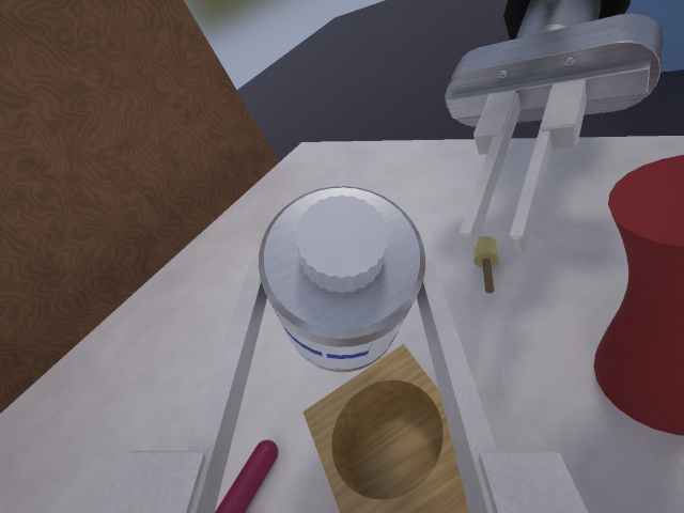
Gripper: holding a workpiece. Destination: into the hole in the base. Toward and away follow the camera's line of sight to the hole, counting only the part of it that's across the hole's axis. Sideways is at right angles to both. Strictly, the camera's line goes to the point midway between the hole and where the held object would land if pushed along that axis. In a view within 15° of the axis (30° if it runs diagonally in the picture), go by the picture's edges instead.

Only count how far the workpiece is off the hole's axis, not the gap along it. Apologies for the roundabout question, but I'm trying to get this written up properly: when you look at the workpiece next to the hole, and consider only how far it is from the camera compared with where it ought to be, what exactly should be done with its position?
Move it closer to the camera
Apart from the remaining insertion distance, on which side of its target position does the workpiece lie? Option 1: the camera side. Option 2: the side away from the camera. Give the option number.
2
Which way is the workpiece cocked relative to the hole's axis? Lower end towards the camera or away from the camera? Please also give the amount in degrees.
away, 33°
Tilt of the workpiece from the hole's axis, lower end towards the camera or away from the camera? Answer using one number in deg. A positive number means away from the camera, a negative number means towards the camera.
+33
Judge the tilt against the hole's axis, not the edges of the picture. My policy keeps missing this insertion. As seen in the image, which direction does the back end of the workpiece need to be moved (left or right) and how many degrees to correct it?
Left, 7 degrees
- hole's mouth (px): [384, 433]
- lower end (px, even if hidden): [341, 315]
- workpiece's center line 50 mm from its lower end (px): [341, 274]
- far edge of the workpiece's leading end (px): [316, 274]
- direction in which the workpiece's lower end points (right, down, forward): [0.00, 0.42, 0.91]
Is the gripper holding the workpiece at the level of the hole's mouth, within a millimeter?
no
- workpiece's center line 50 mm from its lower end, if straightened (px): [288, 235]
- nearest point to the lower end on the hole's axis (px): [343, 381]
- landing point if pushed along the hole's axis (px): [378, 369]
